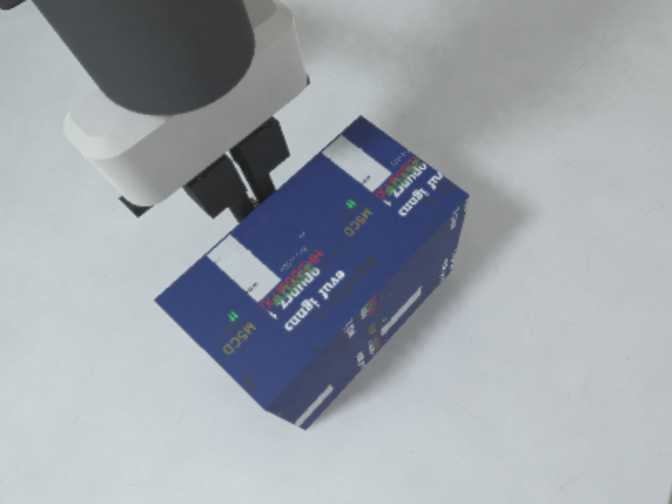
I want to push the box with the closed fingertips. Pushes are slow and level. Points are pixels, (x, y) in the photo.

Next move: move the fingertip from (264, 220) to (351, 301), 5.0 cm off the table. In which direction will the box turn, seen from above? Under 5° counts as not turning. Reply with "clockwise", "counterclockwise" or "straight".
straight
